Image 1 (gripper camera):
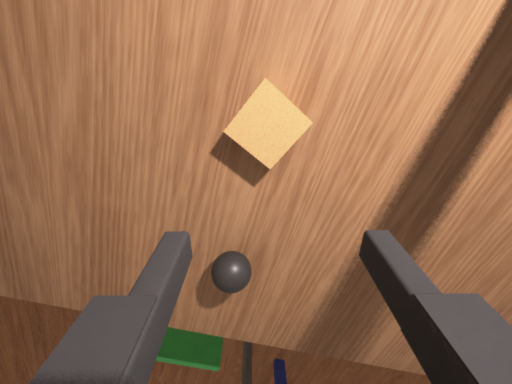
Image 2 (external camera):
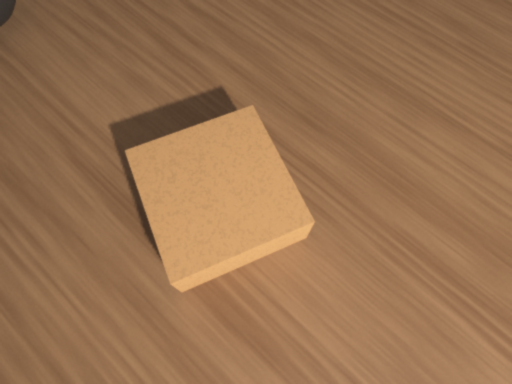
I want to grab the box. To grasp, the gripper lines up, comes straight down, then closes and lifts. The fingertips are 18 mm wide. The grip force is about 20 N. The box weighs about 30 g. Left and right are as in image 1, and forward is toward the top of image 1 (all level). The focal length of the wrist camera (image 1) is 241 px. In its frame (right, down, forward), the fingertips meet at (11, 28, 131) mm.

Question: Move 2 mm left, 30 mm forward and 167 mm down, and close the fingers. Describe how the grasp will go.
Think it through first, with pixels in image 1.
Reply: Open fingertips: (223, 128) and (305, 127)
Their height above the table: 13 mm
Way in: a finger hits the box at (312, 121).
Answer: A finger hits the box on the way in.

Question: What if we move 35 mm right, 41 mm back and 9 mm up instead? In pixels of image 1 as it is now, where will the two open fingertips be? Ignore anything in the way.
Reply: (255, 310) and (413, 309)

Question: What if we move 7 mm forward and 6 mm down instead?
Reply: (192, 227) and (359, 225)
